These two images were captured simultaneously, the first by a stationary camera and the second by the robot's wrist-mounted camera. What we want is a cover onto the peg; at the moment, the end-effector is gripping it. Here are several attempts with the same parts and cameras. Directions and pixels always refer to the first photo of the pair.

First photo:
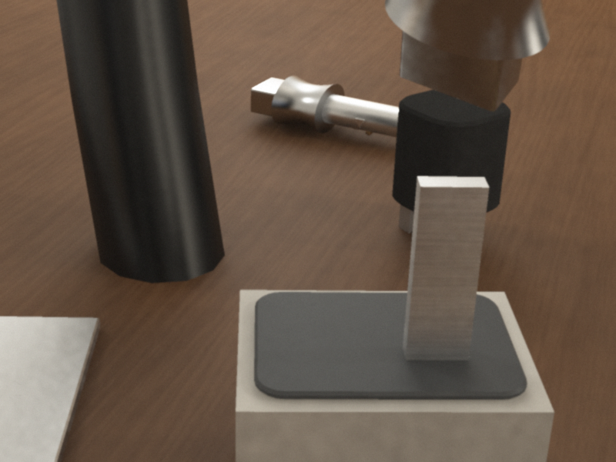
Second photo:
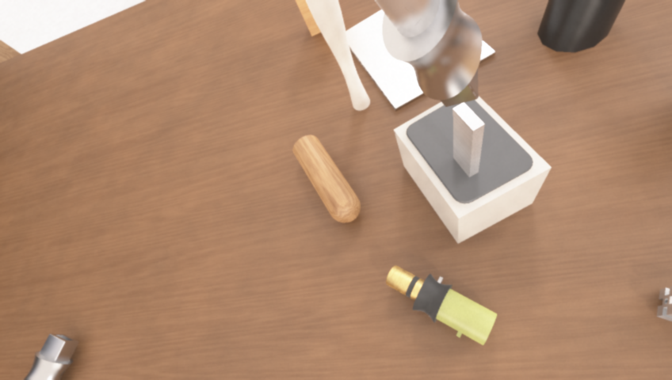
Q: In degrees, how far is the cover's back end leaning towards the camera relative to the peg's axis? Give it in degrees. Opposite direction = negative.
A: +21
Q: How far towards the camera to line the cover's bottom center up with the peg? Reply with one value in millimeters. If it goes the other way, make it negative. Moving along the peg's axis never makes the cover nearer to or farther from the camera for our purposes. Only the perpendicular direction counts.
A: -3.4
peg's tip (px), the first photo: (452, 181)

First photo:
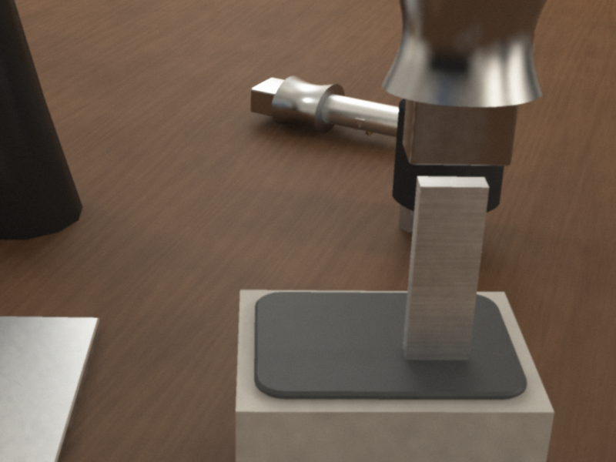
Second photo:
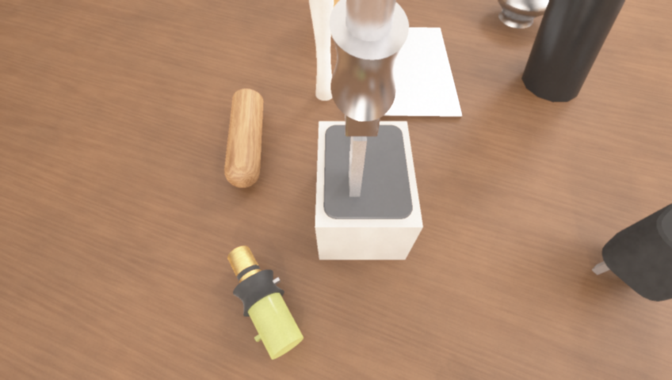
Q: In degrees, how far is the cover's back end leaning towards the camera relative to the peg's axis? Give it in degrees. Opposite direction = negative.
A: 0
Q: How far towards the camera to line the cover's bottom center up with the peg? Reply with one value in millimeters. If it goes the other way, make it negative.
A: 0.0
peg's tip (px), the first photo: (452, 181)

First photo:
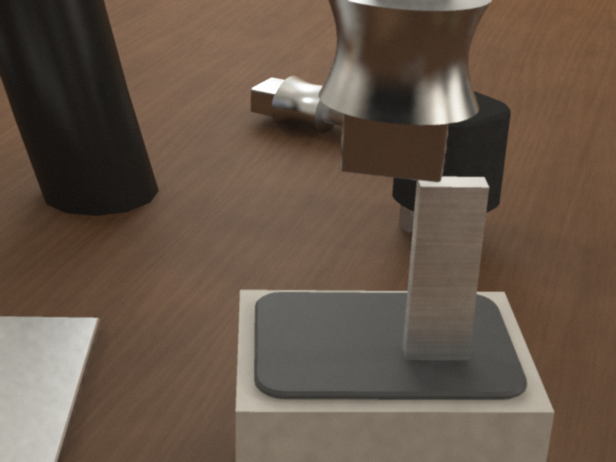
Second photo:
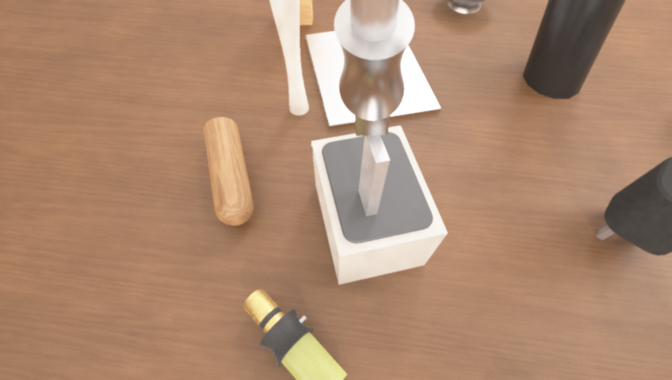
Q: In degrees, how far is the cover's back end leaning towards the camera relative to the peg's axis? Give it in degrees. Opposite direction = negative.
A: +4
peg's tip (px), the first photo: (452, 181)

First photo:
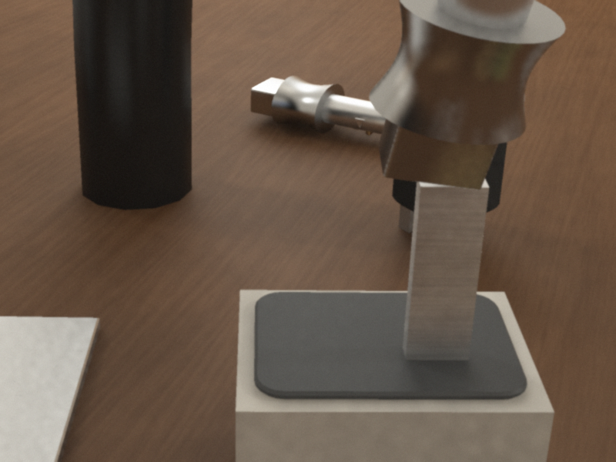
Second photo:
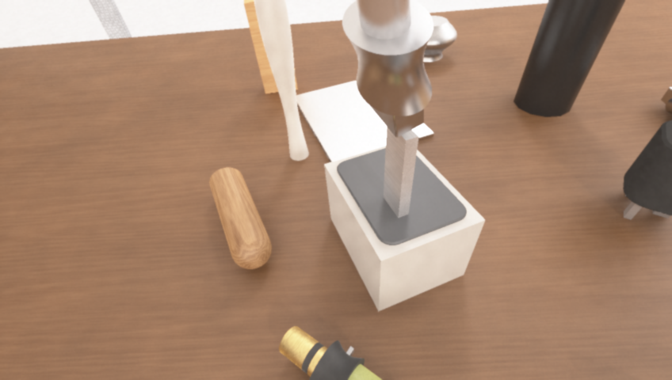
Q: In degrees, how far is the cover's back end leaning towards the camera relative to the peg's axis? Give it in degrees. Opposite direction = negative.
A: +12
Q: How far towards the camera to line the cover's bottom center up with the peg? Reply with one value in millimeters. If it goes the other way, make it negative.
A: -1.1
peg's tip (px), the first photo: (452, 181)

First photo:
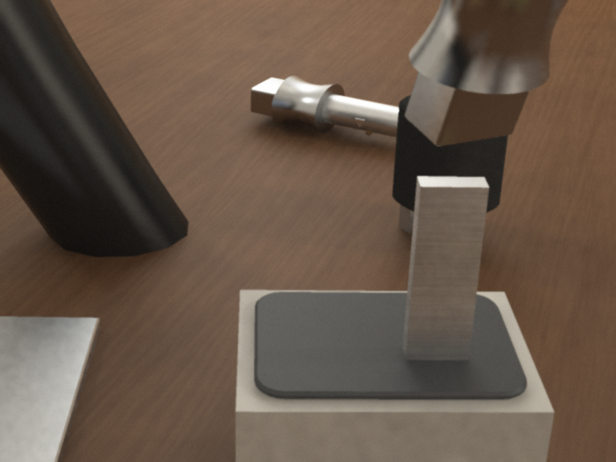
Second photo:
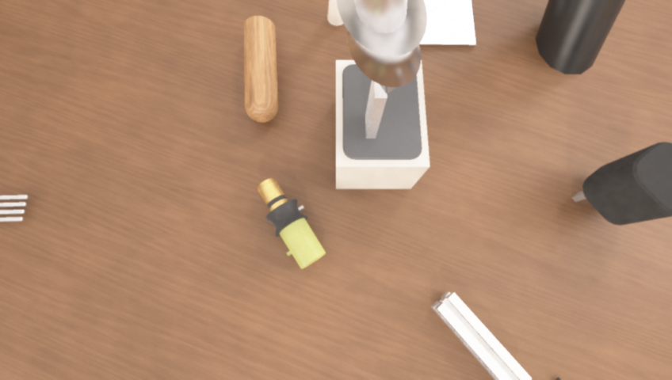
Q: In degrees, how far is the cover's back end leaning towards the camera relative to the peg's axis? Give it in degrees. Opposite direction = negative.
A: +8
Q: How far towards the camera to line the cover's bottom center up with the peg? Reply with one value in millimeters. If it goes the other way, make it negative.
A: +0.1
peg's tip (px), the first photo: (452, 181)
